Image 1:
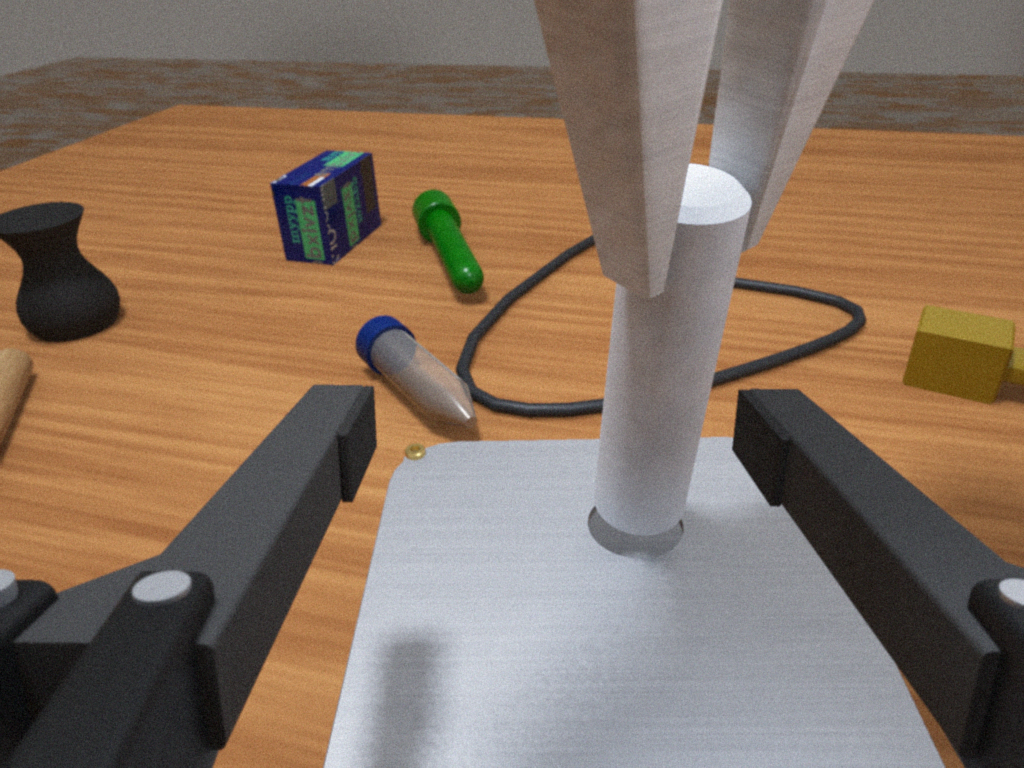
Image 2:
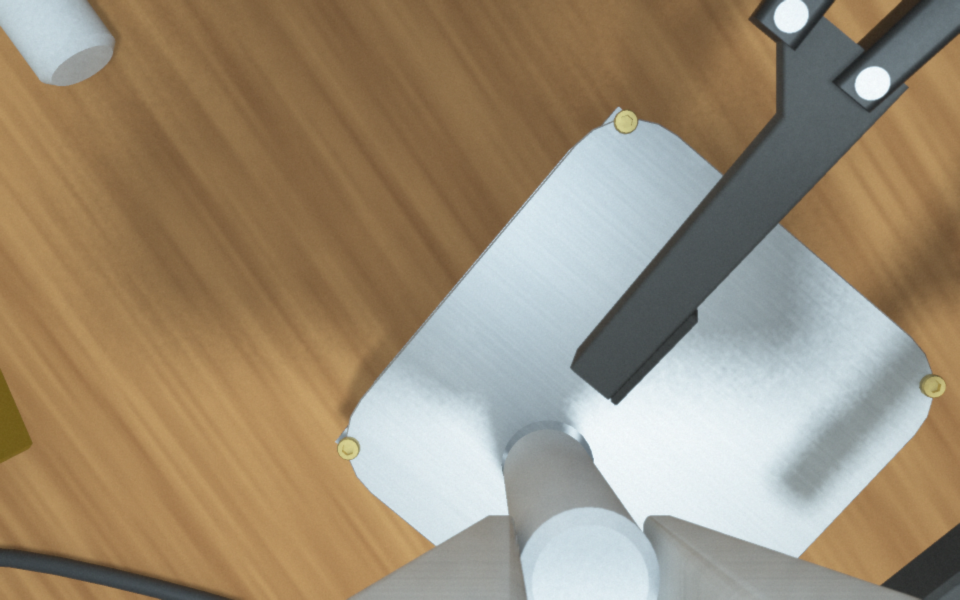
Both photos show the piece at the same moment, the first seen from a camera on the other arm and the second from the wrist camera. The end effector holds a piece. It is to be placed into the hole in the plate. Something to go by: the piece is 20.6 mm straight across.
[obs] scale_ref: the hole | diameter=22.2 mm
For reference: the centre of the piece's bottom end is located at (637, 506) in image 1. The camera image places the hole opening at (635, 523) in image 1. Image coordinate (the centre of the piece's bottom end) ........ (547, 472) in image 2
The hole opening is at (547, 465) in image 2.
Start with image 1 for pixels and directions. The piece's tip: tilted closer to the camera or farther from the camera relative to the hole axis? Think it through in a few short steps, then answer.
Tip at (637, 506)
50 mm back along its center line: (666, 327)
If it were straight, that would be at (652, 312)
The difference has a component of 12.6 px closer to the camera
At about 2.44 px/mm, that's 12.6 / 2.44 = 5.2 mm
Its back end leans asin(5.2 / 50) = 6° that way, so its tip points farther from the camera
So: Farther

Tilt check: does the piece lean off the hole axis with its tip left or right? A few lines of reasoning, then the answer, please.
Tip at (637, 506)
50 mm back along its center line: (666, 327)
If it were straight, that would be at (652, 312)
The difference has a component of 15.5 px right
At about 5.3 px/mm, that's 15.5 / 5.3 = 2.9 mm
Its back end leans asin(2.9 / 50) = 3° that way, so its tip points left
So: Left
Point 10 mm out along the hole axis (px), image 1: (637, 491)
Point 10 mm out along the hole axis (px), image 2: (549, 478)
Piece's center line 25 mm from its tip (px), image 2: (556, 496)
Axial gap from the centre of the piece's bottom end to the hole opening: 5.3 mm
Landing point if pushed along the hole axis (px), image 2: (546, 465)
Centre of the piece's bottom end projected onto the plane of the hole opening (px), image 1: (636, 523)

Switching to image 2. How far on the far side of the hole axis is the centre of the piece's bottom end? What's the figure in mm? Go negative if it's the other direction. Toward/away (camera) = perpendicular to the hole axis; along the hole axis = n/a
-0.1
